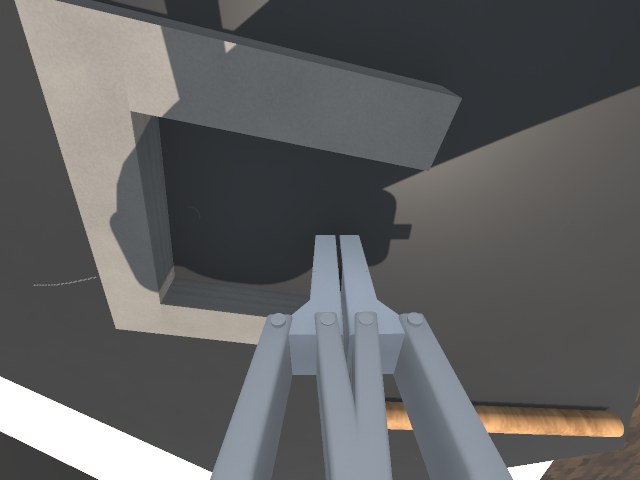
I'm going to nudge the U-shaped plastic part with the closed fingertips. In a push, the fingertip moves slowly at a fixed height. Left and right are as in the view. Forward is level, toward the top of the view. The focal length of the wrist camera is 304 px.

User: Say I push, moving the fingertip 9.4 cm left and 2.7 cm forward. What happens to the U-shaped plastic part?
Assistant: It slides along with almost no turn.

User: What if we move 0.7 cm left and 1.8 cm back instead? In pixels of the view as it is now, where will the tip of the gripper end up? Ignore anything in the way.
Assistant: (321, 282)

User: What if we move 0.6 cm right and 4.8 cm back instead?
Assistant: (344, 321)

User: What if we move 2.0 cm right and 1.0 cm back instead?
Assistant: (377, 270)

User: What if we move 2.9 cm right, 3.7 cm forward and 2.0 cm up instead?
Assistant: (430, 206)
